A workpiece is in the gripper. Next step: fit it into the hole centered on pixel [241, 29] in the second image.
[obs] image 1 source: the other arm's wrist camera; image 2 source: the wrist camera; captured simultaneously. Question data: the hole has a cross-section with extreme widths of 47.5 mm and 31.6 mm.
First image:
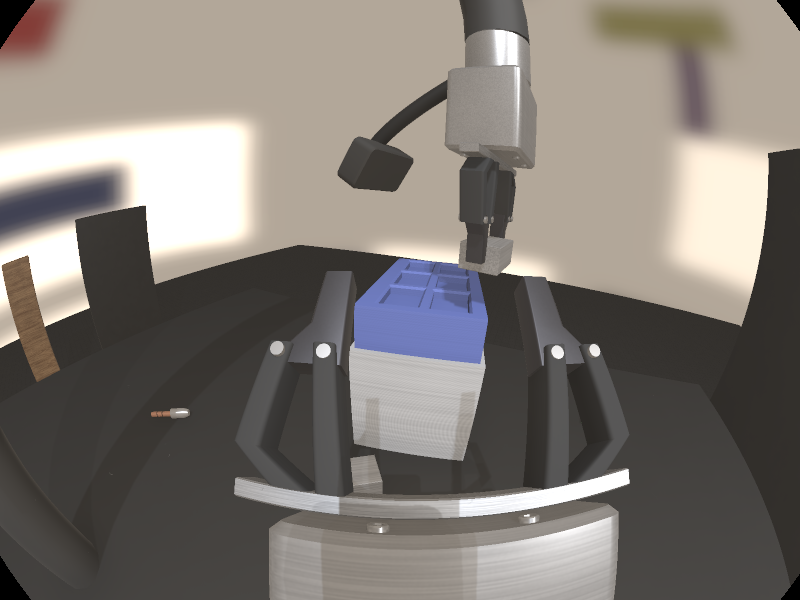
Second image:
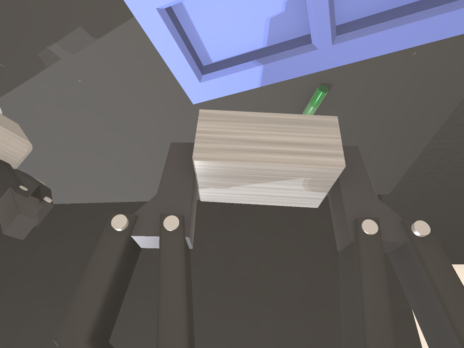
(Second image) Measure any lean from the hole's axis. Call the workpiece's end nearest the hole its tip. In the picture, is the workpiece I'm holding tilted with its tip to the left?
No

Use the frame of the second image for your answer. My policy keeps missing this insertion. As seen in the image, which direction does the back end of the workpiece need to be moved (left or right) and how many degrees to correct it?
Right, 2 degrees

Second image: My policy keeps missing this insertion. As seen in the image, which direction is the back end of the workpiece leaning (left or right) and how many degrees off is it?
Left, 2 degrees

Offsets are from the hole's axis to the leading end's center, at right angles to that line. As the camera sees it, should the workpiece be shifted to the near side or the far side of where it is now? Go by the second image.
the near side

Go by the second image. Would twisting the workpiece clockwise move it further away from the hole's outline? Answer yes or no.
Yes

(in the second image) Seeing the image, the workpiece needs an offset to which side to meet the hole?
The left
